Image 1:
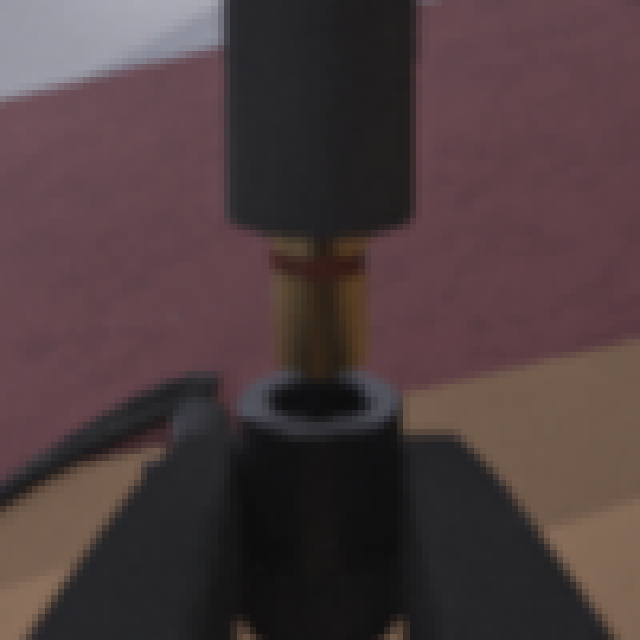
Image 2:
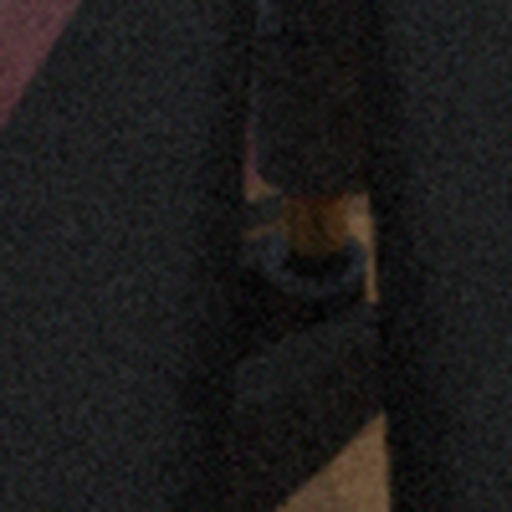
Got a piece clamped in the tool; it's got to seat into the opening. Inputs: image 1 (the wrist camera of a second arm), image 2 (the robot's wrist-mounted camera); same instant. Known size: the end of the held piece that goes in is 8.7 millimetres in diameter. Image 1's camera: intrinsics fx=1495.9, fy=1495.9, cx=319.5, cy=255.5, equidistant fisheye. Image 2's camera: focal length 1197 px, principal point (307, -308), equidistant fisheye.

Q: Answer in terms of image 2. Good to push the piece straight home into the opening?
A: Yes. It's lined up and straight, so push it straight in.
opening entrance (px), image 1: (320, 397)
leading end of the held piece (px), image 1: (319, 360)
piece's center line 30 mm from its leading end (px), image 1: (319, 30)
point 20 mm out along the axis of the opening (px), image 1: (320, 186)
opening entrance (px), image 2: (315, 257)
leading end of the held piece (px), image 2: (315, 237)
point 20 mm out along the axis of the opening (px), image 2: (315, 146)
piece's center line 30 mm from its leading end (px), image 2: (315, 59)
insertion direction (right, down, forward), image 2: [0.00, 0.97, 0.25]
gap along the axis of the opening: 4 mm
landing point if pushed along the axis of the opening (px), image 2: (315, 257)
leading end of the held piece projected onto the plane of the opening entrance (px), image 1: (319, 397)
